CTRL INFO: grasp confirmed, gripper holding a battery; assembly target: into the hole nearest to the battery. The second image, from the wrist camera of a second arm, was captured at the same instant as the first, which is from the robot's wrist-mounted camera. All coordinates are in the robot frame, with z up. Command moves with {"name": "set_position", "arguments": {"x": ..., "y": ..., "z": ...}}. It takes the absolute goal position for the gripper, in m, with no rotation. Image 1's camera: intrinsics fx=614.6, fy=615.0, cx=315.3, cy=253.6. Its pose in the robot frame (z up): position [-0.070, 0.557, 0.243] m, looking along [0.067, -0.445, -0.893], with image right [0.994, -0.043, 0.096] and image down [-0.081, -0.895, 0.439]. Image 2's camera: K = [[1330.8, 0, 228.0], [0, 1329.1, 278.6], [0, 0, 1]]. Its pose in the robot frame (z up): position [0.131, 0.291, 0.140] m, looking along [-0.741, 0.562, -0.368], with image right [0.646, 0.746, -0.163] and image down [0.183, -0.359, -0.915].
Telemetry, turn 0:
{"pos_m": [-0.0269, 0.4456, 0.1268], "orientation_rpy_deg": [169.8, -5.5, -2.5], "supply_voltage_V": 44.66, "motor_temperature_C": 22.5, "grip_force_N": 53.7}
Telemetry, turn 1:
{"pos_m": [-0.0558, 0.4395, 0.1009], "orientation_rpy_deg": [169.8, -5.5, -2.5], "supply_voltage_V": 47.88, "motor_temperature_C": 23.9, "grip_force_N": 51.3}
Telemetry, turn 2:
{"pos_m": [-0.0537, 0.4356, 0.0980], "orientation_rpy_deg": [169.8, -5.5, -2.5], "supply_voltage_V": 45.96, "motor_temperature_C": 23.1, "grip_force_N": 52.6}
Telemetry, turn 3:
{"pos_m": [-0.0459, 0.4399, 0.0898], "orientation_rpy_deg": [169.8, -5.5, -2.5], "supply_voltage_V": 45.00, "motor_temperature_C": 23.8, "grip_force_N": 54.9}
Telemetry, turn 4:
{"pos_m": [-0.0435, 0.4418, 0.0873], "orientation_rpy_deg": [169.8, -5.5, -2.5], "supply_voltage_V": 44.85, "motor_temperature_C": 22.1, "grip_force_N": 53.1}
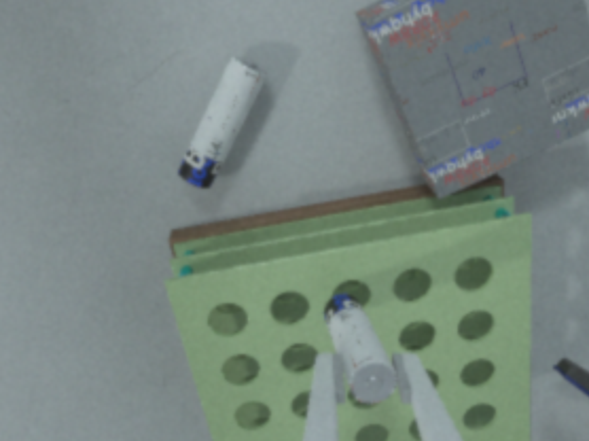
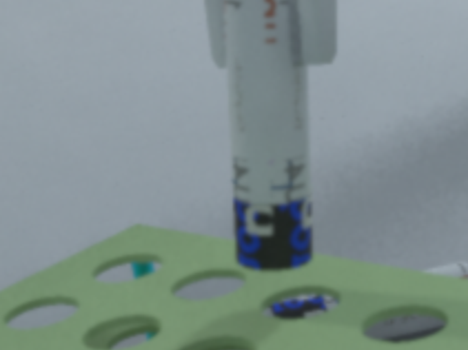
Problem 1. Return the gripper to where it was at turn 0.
{"name": "set_position", "arguments": {"x": -0.0269, "y": 0.4456, "z": 0.1268}}
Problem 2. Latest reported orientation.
[169.8, -5.5, -2.5]
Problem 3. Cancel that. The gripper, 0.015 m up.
{"name": "set_position", "arguments": {"x": -0.0435, "y": 0.4418, "z": 0.1023}}
